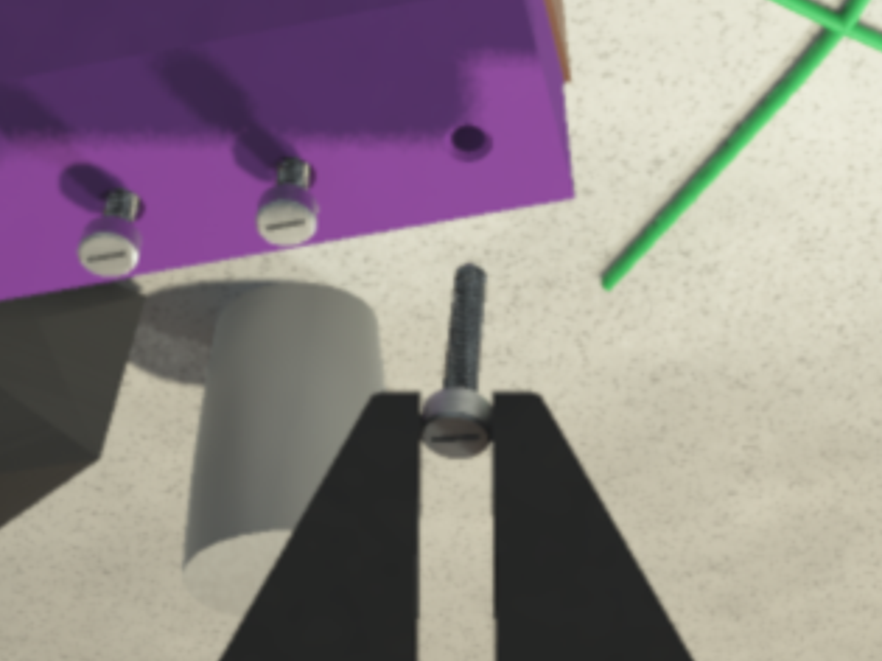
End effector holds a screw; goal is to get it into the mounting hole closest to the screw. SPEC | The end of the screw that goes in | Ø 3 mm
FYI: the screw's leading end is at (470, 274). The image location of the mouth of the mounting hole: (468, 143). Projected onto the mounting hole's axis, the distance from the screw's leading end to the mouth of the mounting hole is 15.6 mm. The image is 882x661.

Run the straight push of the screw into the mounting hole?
Not yet. Swing the screw's back end 5° to the right, pivoting on its tip. Move the screw 1.7 mm nearer to the camera. Then guide it straight in.
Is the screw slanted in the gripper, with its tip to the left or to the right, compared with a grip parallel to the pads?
right
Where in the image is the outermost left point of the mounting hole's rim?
(450, 143)
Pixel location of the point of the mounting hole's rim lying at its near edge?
(468, 129)
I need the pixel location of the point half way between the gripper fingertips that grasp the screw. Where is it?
(456, 405)
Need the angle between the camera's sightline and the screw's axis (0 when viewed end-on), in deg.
47°
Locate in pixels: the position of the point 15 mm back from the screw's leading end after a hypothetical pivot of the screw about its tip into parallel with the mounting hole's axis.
(472, 413)
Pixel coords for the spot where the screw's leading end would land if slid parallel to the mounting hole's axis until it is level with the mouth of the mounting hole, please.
(469, 156)
